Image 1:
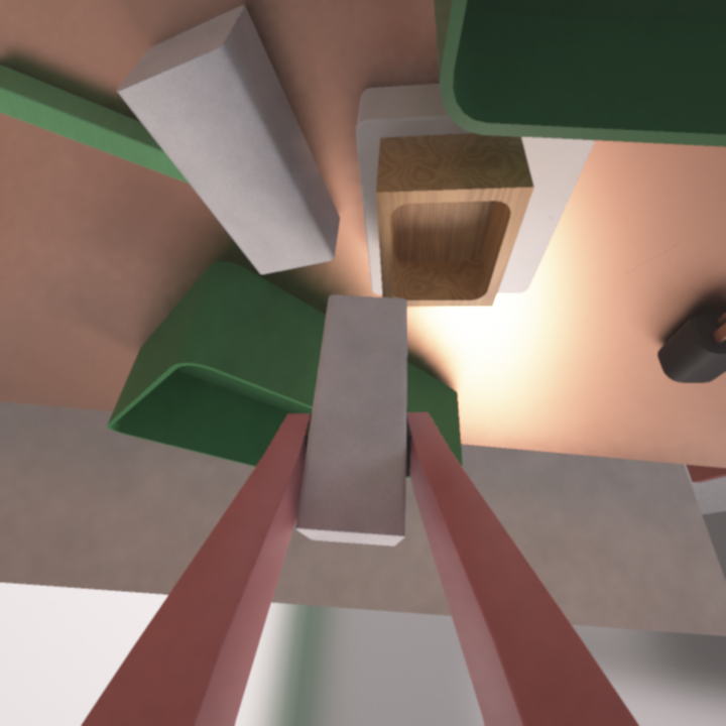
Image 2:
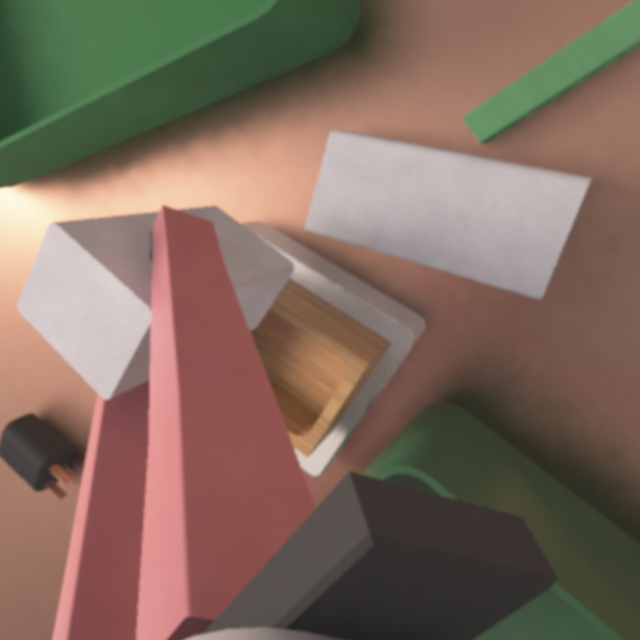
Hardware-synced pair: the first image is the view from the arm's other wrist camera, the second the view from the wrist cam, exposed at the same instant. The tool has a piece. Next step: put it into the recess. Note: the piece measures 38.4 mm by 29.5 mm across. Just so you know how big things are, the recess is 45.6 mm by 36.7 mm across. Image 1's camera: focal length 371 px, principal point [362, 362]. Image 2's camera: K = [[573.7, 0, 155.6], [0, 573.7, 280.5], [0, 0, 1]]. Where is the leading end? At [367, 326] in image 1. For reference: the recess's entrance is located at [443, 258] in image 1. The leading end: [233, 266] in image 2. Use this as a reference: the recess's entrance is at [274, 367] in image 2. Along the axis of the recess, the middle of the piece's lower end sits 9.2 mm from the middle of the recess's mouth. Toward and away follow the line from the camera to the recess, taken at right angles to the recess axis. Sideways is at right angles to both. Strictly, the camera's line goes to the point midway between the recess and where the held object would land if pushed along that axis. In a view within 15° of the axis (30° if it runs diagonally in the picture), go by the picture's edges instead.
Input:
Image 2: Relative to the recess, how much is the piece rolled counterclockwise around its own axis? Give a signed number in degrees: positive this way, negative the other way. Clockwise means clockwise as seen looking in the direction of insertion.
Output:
-5
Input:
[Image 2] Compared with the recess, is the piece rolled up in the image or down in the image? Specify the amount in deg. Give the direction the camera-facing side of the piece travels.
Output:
down, 5°
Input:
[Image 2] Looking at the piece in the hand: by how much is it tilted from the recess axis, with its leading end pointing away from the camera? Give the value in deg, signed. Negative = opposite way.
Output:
0
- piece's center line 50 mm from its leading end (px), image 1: [358, 444]
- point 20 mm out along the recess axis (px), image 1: [446, 303]
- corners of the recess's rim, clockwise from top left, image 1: [389, 203], [515, 200], [484, 300], [392, 300]
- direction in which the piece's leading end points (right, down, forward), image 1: [0.07, -0.87, 0.49]
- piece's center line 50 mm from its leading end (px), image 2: [149, 290]
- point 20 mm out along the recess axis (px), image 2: [248, 383]
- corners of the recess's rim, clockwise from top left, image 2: [245, 293], [352, 365], [303, 442], [207, 369]
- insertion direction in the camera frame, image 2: [0.59, -0.16, 0.79]
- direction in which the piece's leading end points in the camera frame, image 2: [0.59, -0.16, 0.79]
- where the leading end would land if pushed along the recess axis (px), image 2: [245, 263]
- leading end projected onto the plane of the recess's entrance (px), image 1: [368, 308]
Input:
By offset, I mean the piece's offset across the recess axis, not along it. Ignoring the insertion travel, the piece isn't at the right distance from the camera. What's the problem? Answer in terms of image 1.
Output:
It's too far from the camera.
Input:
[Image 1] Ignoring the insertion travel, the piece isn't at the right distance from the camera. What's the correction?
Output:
Bring it closer to the camera.
